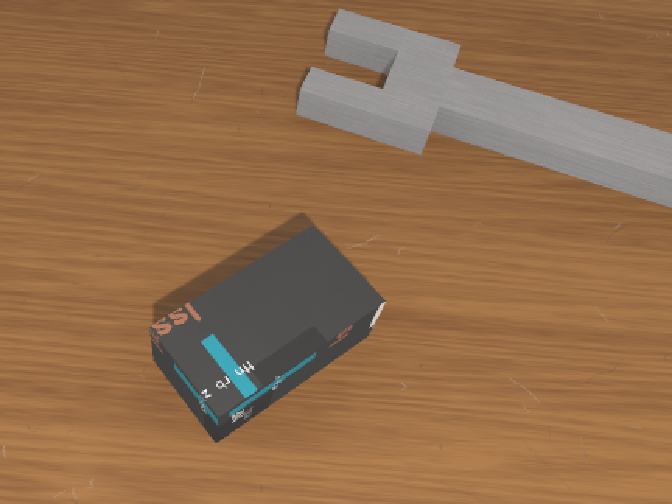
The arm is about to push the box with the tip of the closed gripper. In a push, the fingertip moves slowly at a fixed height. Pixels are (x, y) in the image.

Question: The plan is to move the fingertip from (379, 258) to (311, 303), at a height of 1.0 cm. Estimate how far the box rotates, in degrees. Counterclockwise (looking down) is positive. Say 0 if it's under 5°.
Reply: 0
